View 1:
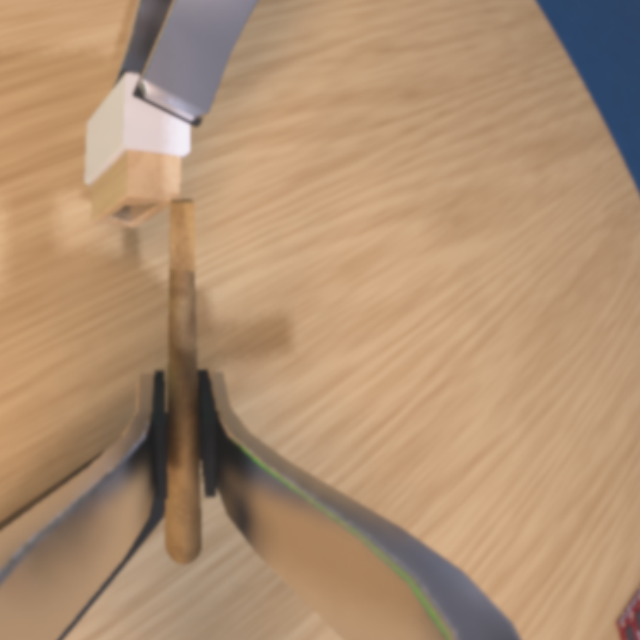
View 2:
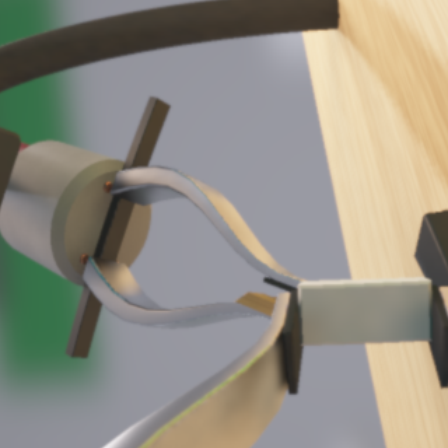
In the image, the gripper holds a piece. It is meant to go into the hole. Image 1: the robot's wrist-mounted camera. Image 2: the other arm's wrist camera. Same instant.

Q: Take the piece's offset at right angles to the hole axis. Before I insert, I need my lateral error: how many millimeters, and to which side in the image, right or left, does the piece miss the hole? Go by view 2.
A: 29.5 mm, left
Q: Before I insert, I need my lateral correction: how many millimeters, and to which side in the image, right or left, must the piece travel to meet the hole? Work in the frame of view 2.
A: 29.5 mm, right
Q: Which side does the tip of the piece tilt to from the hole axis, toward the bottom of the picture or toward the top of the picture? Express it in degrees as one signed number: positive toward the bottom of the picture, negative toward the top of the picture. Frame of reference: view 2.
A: -7
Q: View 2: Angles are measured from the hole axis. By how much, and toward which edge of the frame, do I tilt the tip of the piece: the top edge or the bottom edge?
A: 7° toward the bottom edge
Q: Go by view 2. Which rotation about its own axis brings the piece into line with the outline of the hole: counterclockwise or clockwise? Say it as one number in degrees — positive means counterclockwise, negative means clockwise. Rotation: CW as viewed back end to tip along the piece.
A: -21
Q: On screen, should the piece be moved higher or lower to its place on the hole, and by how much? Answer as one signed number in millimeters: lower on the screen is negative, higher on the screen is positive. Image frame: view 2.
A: +1.1 mm
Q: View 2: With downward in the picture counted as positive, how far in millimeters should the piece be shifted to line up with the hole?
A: -1.1 mm
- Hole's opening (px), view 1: (131, 213)
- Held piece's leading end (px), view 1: (181, 200)
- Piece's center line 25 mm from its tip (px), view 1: (182, 333)
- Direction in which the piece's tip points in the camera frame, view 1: [-0.01, -0.98, -0.18]
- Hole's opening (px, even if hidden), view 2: (363, 303)
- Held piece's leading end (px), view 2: (261, 305)
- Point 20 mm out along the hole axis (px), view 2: (361, 297)
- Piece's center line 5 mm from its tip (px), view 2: (268, 305)
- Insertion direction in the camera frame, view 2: [0.00, -0.02, -1.00]
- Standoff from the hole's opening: 4.0 mm
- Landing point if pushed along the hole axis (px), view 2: (258, 306)
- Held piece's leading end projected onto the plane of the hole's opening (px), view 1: (181, 179)
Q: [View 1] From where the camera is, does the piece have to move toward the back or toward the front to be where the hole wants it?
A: back
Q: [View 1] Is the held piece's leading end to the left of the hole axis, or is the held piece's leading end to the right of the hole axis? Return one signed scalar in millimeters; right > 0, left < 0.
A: 10.0
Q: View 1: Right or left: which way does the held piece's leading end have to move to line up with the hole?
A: Left
